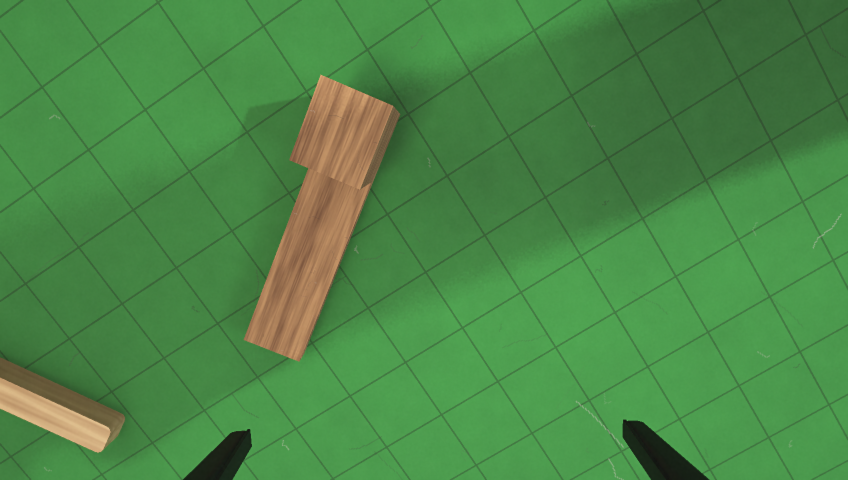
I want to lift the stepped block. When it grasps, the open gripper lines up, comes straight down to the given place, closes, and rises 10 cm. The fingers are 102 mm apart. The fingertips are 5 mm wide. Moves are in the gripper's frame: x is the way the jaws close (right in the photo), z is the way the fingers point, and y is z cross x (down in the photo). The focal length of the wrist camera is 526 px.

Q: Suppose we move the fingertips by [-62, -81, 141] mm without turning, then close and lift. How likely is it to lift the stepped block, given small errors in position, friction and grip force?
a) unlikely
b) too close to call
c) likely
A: c

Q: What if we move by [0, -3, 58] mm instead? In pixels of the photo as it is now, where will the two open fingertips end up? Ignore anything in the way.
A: [300, 348] and [567, 341]

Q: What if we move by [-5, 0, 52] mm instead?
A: [283, 362] and [557, 354]

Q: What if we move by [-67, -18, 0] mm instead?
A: [0, 381] and [375, 371]

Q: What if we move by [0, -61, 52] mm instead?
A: [284, 198] and [573, 189]

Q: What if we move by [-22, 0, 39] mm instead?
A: [226, 377] and [518, 369]

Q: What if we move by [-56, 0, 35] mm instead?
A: [123, 385] and [421, 377]

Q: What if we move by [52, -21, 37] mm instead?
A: [436, 317] and [741, 308]
